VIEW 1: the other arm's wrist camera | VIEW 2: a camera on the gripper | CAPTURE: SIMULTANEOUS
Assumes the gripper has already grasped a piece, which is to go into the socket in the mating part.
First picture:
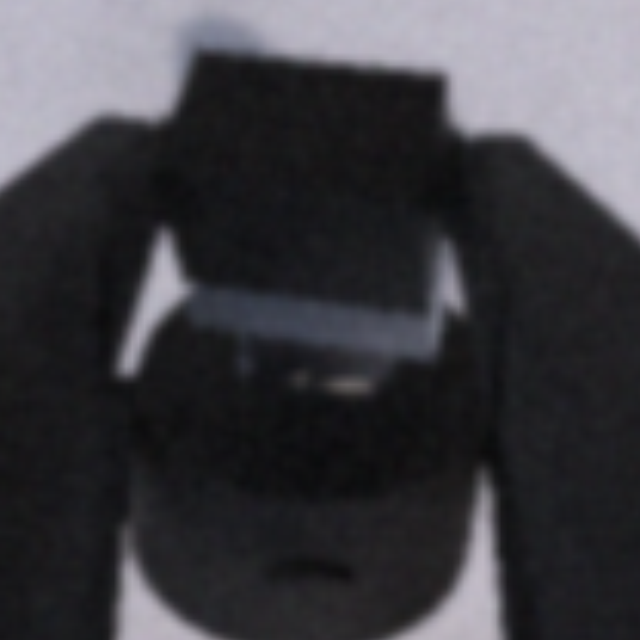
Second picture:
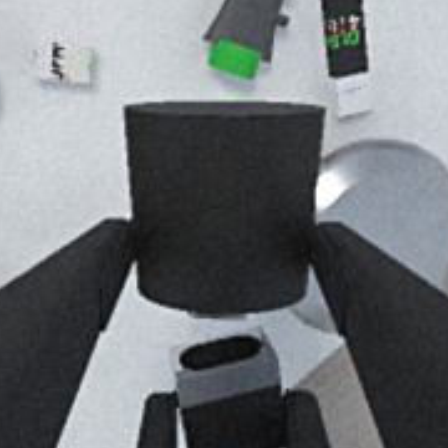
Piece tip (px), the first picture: (319, 347)
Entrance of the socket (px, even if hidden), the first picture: (326, 278)
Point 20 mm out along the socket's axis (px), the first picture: (342, 385)
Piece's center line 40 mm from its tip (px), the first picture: (302, 506)
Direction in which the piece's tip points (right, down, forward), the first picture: [0.03, -0.68, -0.73]
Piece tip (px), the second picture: (221, 312)
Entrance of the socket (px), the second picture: (220, 351)
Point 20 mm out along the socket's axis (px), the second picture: (208, 273)
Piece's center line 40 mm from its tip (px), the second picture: (223, 138)
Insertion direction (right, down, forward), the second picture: [0.14, 0.96, 0.22]
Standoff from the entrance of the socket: 11 mm
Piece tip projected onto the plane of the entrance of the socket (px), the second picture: (227, 353)
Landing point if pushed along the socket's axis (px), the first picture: (309, 288)
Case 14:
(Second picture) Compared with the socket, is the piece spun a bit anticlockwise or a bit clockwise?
clockwise
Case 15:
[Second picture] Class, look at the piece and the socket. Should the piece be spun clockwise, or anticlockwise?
anticlockwise
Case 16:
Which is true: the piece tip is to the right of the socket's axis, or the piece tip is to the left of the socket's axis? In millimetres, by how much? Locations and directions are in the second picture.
Right, 2 mm
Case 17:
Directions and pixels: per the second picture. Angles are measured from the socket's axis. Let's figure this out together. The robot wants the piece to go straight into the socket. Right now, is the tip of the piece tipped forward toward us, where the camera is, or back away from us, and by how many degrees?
Forward toward us, 3 degrees.
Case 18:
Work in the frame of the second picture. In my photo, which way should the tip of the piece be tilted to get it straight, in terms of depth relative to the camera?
Away from the camera
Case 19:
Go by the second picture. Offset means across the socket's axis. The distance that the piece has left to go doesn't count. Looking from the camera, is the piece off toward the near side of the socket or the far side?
Near side
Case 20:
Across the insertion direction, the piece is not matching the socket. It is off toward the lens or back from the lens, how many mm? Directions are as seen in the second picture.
Toward the lens, 1 mm.
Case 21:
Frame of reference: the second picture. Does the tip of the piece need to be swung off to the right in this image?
Yes.
